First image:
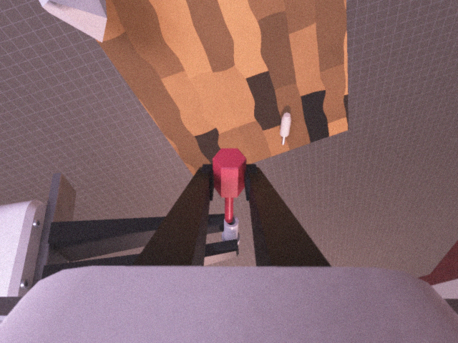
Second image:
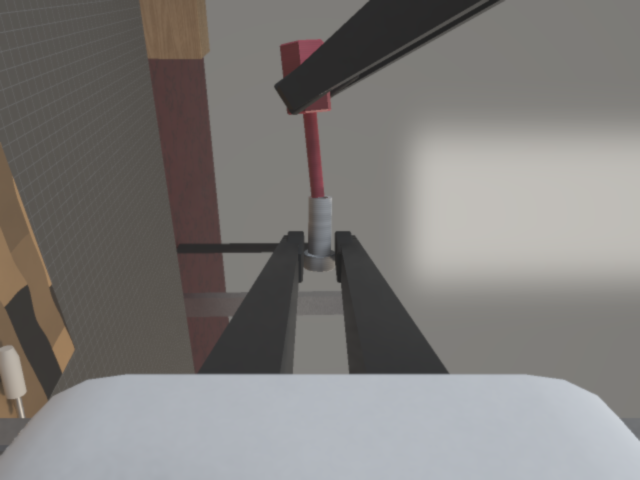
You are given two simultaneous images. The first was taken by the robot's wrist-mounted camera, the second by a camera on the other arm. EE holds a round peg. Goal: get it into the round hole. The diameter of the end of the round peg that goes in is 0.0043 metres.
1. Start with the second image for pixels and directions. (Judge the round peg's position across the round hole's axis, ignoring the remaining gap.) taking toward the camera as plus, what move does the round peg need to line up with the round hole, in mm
-1 mm
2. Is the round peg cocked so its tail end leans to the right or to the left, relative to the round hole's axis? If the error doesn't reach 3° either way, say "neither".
Left
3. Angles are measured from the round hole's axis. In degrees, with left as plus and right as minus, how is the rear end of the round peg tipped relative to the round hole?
+6°
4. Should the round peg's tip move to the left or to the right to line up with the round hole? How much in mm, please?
Right, 1 mm
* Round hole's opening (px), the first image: [231, 220]
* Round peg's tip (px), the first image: [228, 219]
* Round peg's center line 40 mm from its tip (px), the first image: [229, 167]
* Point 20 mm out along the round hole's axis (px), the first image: [231, 201]
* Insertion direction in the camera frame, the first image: [0.00, 0.58, 0.81]
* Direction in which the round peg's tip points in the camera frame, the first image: [0.00, 0.67, 0.74]
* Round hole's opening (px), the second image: [320, 197]
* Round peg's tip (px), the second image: [317, 196]
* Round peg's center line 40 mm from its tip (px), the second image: [305, 66]
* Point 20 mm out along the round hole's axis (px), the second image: [321, 134]
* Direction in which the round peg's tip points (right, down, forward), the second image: [0.10, 0.96, 0.26]
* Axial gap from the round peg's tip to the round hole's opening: 0 mm
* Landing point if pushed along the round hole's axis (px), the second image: [317, 197]
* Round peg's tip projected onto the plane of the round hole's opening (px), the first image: [228, 219]
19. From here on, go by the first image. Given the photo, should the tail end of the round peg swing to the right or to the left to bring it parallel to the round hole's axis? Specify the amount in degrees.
0°
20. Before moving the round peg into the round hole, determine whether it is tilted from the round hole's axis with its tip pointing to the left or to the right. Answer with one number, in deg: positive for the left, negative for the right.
0
